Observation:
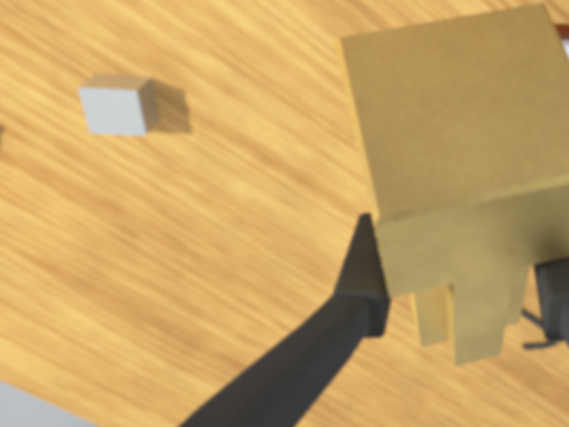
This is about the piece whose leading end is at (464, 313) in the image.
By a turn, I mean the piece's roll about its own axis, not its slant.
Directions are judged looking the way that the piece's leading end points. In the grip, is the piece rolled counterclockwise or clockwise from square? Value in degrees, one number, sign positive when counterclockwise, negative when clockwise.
16

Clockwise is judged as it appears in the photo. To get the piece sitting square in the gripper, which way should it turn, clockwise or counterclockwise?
Clockwise

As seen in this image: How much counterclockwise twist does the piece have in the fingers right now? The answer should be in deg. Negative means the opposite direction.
16

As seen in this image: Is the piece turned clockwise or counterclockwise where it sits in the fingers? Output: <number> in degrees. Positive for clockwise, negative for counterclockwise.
-16
